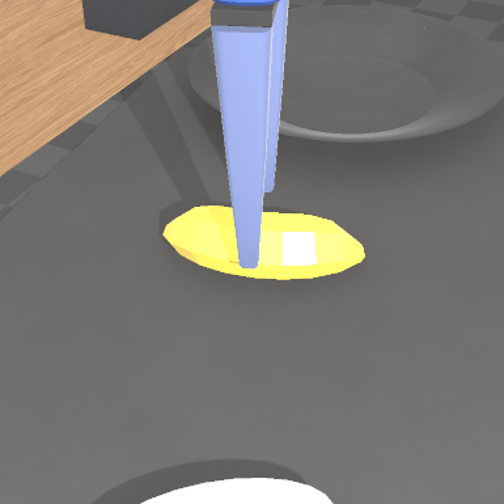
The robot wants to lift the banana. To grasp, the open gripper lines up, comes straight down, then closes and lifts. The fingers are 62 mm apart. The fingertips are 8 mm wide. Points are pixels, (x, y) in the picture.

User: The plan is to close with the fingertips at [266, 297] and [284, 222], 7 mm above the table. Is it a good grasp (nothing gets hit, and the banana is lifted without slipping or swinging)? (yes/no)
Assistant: yes
